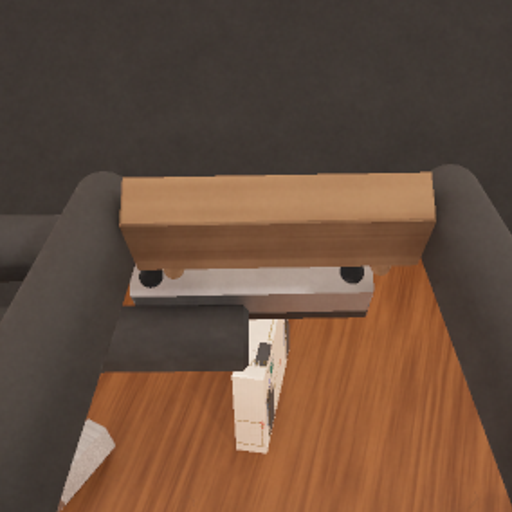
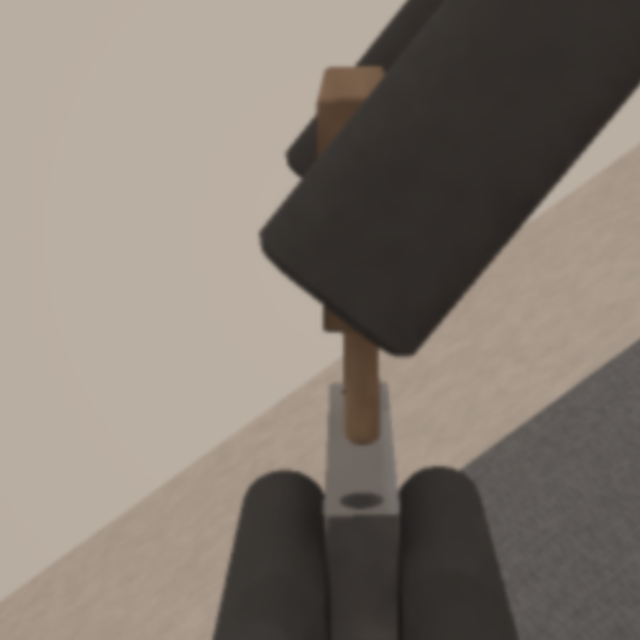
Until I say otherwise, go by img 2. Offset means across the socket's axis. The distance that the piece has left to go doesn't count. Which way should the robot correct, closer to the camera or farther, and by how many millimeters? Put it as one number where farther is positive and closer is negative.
-6 mm
